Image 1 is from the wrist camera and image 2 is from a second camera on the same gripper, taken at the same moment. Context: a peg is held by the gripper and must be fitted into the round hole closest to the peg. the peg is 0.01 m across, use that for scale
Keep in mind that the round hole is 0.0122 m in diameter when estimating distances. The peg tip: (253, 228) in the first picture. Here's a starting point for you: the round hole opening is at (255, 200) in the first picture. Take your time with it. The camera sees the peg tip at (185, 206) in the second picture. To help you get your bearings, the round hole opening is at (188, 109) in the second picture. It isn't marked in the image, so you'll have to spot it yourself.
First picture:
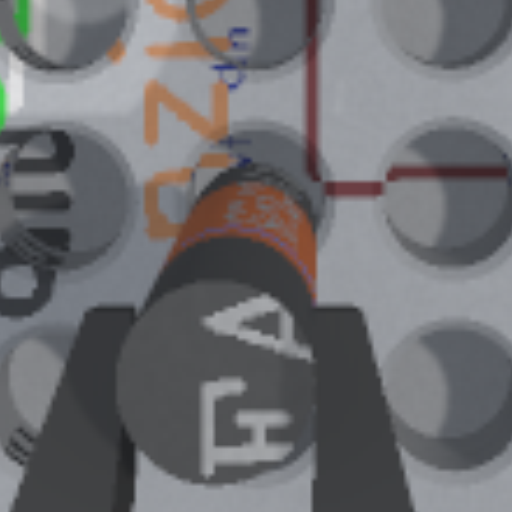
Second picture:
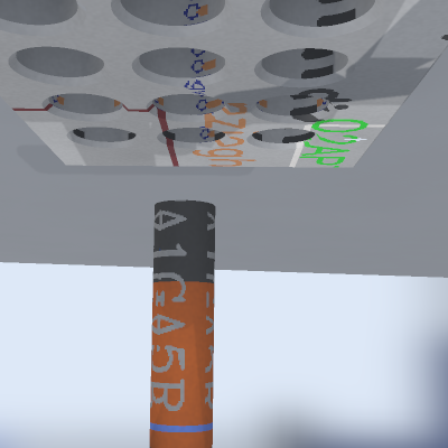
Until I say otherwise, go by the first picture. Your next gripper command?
It's lined up and straight, so guide it straight in.

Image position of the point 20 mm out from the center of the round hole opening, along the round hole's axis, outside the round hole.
(246, 234)

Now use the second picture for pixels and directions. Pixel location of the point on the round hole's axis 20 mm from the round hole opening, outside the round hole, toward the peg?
(187, 227)

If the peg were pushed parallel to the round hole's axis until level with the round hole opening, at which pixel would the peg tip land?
(186, 109)

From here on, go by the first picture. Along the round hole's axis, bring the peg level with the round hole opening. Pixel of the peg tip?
(259, 201)

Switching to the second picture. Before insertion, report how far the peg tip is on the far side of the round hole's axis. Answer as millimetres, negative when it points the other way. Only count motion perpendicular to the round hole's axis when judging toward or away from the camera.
0.0
